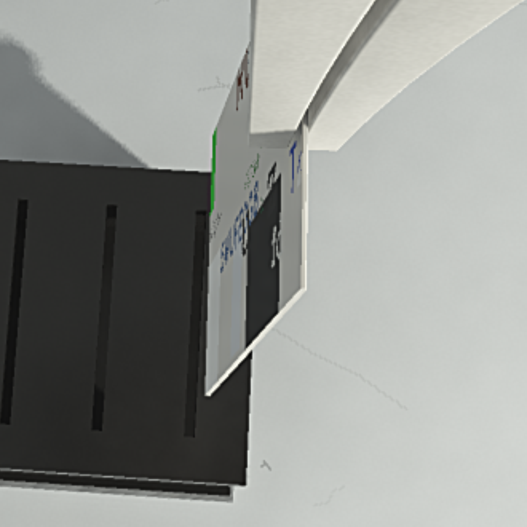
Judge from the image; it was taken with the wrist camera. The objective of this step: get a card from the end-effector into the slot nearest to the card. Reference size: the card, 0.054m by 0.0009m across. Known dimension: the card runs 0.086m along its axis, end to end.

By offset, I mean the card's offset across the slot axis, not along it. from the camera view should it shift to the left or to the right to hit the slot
to the right

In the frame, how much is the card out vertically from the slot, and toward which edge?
1.6 mm, toward the top edge

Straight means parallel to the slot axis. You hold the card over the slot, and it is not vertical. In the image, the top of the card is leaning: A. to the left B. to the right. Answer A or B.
B

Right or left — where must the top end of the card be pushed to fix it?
It must be pushed to the left.

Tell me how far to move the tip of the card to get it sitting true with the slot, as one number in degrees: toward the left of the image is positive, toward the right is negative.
-2.9°
